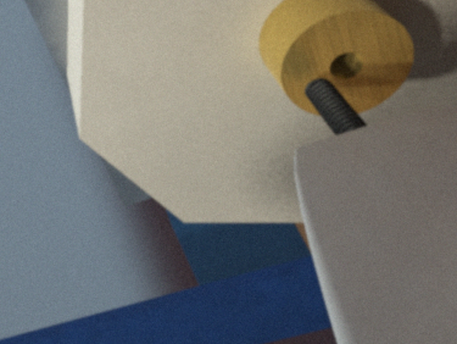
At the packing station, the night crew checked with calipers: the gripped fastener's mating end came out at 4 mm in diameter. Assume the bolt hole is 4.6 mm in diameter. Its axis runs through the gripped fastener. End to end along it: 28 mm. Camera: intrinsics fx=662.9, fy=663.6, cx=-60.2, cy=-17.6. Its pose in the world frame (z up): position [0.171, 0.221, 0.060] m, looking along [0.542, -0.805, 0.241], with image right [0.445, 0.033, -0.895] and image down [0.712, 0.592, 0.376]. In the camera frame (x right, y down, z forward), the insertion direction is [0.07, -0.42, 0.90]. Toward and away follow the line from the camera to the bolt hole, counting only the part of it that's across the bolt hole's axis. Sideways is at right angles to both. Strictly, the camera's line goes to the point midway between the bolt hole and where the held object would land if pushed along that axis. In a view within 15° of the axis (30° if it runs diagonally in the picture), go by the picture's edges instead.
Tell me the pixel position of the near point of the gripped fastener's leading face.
(310, 80)
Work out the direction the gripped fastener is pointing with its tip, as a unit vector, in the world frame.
[0.22, -0.98, 0.00]
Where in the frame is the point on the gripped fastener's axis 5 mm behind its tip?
(334, 109)
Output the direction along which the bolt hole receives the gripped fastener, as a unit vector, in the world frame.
[0.22, -0.98, 0.00]
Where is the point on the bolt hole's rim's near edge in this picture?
(337, 56)
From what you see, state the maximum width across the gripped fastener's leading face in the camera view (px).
29 px
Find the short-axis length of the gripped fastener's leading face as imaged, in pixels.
21 px
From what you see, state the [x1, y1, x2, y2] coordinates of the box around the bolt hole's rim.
[329, 52, 362, 79]
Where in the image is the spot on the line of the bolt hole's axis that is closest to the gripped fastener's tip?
(355, 75)
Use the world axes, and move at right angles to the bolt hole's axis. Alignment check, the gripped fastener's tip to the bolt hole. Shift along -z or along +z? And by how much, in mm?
-z, 5 mm
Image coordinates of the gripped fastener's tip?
(318, 88)
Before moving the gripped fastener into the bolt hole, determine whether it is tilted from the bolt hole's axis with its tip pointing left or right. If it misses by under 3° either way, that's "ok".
ok
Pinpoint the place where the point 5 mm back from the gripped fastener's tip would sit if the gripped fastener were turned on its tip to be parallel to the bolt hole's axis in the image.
(334, 109)
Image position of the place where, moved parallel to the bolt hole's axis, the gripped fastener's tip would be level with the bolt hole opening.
(310, 78)
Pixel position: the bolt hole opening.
(346, 66)
